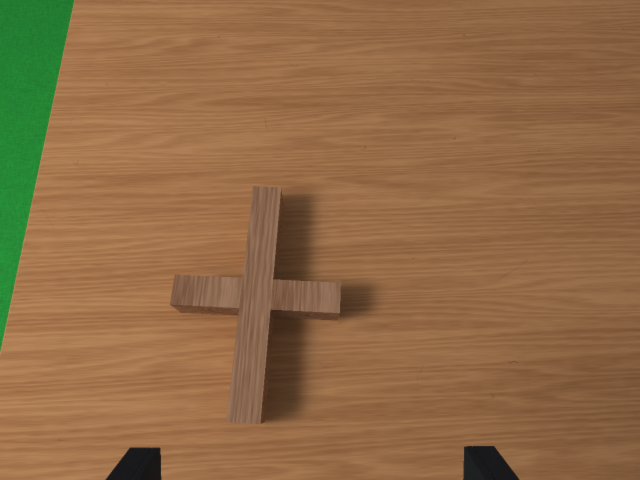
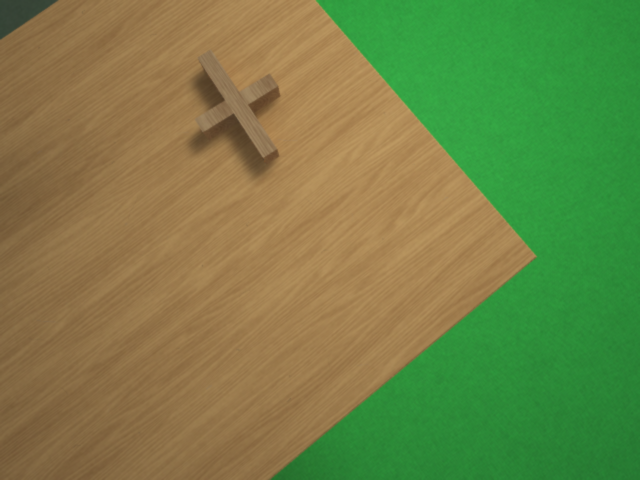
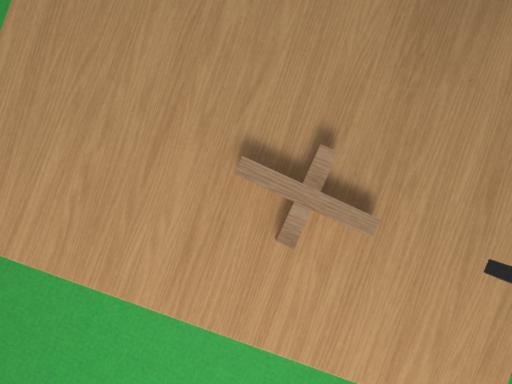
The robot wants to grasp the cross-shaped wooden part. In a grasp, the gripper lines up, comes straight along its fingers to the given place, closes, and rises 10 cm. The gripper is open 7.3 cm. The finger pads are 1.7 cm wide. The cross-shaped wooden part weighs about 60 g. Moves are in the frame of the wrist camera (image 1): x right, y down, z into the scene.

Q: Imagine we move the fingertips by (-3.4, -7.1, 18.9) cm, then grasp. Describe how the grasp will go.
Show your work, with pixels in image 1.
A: Open fingertips: (212, 221) and (321, 221)
Their height above the table: 1.1 cm
Way in: clear.
The fingers overlap it by 1.8 cm from their tips.
Width at the pads: 1.9 cm
Once gripped, the pads press on it head-on.
Weight: about 60 g
Center of mass: (258, 298)
The pads can hold that.
Answer: It's held firmly, and lifts cleanly.
